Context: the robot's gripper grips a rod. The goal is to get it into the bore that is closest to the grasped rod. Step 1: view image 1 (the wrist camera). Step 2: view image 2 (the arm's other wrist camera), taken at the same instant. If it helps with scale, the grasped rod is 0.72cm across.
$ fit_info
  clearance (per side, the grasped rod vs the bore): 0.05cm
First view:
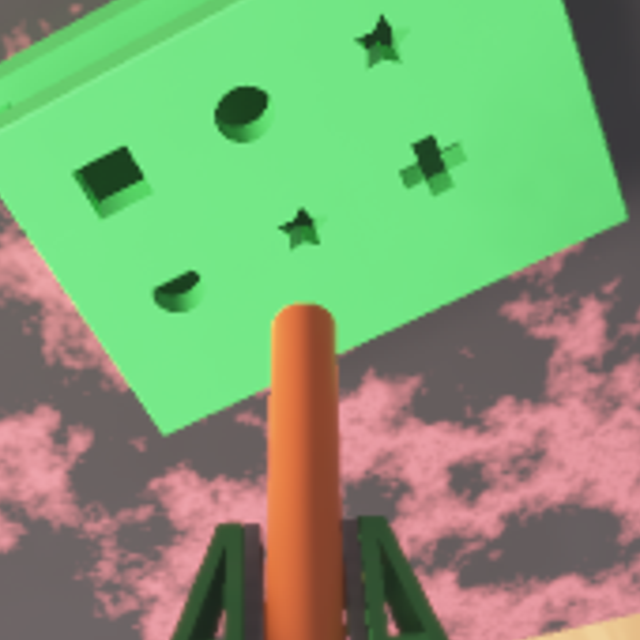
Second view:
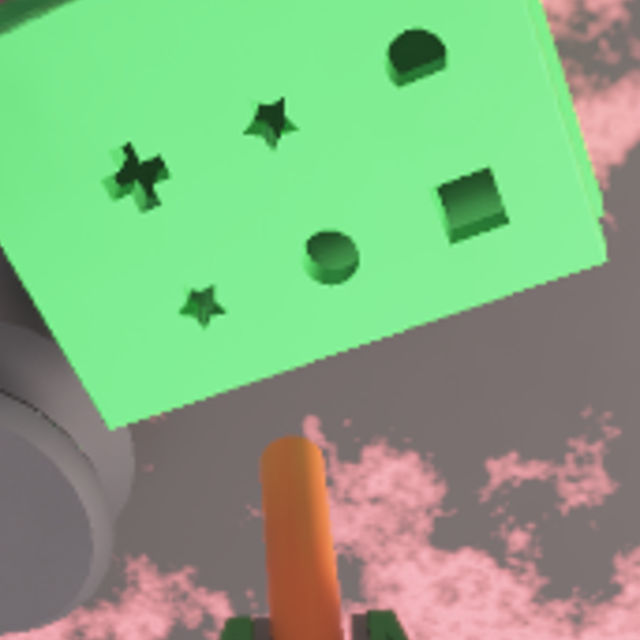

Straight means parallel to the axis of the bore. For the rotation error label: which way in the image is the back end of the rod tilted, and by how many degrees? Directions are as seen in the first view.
Left, 10°
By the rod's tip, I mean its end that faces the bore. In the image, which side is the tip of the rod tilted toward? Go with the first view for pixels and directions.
Right
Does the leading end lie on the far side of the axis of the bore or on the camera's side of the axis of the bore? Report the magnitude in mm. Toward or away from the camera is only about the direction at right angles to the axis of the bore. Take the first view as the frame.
0.4 mm to the camera's side
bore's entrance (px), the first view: [244, 114]
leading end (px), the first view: [304, 329]
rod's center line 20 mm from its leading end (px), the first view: [304, 448]
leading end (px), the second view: [291, 463]
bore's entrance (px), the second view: [330, 257]
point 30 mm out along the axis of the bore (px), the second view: [305, 370]
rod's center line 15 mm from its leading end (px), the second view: [298, 542]
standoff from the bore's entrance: 49.7 mm
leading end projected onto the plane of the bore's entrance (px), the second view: [335, 259]
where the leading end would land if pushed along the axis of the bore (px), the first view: [239, 113]
